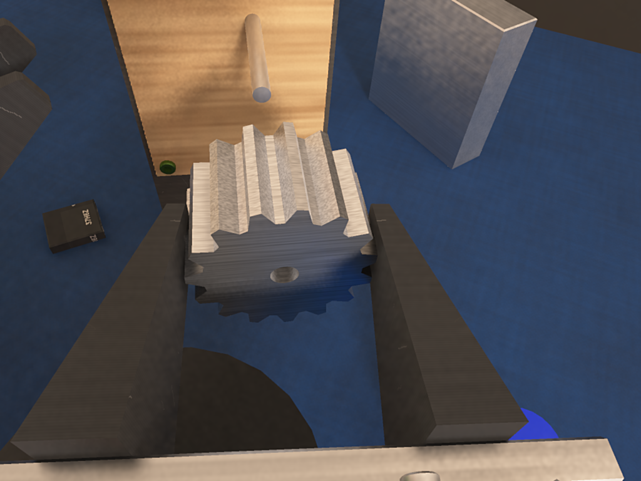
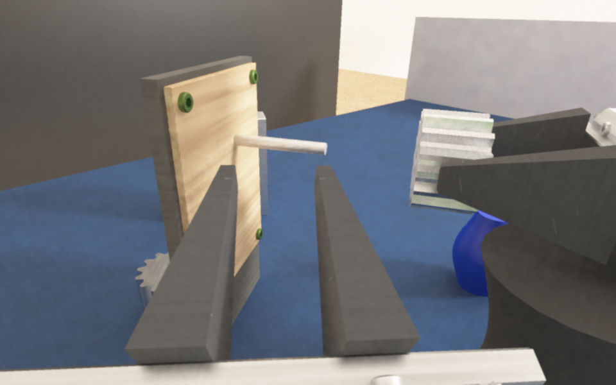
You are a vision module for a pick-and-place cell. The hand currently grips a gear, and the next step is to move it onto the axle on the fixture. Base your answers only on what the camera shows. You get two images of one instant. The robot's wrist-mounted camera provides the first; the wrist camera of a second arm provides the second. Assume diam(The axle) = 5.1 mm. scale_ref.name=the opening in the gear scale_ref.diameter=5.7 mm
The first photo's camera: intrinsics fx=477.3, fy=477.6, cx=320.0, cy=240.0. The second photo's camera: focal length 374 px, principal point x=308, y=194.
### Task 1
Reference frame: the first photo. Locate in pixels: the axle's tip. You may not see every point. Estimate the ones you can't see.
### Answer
x=261, y=94

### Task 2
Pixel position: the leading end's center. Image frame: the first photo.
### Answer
x=274, y=190

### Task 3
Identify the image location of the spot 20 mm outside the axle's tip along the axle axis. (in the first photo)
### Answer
x=267, y=143

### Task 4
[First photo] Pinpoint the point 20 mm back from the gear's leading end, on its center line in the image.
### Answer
x=282, y=261

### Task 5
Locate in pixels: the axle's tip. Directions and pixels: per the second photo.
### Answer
x=325, y=149

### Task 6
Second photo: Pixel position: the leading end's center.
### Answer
x=416, y=158

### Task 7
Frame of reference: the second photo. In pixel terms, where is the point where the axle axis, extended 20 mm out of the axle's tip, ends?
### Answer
x=374, y=154

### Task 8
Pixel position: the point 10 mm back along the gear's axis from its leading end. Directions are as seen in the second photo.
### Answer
x=442, y=161

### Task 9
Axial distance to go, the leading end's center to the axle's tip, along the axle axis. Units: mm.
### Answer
36 mm

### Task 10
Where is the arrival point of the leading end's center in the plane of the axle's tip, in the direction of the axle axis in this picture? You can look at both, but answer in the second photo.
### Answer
x=325, y=148

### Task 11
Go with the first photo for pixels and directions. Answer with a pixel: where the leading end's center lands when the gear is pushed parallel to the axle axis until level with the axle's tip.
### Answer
x=262, y=94
